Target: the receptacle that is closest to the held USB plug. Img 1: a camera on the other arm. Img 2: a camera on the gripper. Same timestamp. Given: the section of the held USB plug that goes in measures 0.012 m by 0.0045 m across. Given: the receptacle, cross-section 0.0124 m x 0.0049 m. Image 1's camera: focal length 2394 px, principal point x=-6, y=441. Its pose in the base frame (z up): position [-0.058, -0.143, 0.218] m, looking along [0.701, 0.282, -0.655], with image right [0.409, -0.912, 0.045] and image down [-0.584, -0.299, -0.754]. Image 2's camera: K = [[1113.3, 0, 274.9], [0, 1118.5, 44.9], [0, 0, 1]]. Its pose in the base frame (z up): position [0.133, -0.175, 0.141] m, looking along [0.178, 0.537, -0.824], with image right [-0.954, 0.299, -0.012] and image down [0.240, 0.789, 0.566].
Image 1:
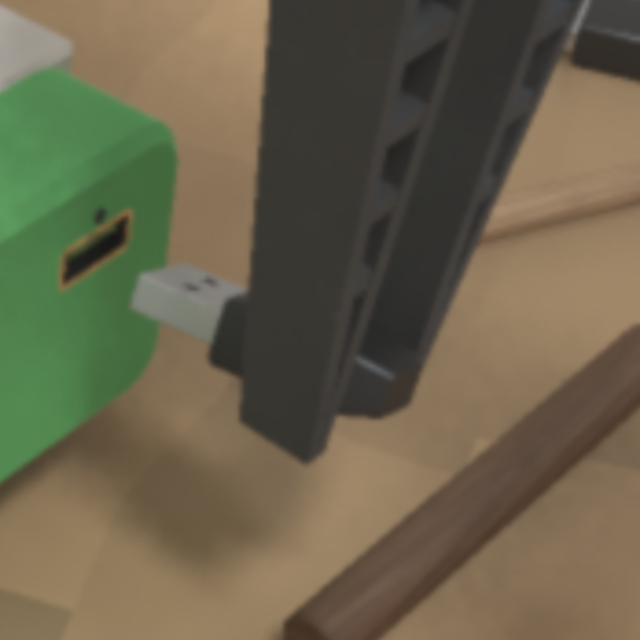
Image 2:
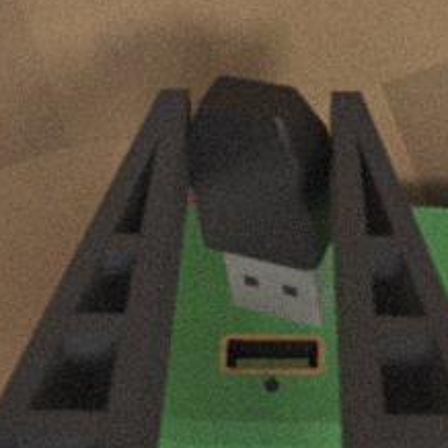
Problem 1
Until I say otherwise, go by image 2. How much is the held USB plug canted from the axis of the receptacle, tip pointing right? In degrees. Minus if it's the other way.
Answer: 6.9
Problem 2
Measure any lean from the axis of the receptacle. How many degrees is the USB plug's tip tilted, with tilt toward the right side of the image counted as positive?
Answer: 6.9°
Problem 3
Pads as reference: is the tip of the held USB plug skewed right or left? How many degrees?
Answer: 6.9° right
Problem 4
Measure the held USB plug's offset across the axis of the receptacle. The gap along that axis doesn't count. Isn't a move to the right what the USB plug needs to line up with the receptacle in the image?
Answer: No
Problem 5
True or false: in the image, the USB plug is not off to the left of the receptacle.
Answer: True
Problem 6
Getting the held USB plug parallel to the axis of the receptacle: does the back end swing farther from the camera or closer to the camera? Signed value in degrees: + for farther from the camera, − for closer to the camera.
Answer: 0.7
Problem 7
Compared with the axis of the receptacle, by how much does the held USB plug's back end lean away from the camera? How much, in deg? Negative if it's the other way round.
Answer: -0.7
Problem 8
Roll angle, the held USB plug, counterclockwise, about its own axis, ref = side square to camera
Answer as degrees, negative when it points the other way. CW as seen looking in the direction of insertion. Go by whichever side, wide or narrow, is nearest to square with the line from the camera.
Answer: -30.4
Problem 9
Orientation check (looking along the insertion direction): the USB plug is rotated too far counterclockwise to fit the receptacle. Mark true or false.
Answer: False
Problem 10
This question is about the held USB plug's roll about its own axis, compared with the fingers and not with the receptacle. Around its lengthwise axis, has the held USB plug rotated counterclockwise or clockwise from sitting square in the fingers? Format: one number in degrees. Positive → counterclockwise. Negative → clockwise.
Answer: -22.7
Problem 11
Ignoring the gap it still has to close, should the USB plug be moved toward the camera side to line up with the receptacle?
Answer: No
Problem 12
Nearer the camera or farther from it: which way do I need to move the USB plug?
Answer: Farther from it.
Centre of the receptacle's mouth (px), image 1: x=95, y=249
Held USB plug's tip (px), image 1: x=155, y=284
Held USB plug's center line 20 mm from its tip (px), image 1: x=299, y=346
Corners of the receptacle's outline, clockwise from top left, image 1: x=64, y=254, x=128, y=213, x=125, y=244, x=61, y=286
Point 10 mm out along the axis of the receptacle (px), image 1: x=158, y=284
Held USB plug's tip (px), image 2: x=283, y=304
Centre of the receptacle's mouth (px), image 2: x=272, y=353
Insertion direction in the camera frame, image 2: [0.00, 0.82, 0.57]
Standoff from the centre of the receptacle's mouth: 11 mm
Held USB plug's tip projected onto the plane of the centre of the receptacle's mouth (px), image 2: x=282, y=359
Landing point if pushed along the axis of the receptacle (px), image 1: x=88, y=248
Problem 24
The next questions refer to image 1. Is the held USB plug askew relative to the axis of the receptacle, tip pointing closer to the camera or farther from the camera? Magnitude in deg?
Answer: 4.6° closer
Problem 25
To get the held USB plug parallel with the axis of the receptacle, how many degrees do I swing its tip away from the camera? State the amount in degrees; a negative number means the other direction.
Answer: 4.6
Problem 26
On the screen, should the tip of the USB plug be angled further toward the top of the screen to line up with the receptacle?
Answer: Yes
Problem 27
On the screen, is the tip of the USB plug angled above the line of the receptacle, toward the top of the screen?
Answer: No
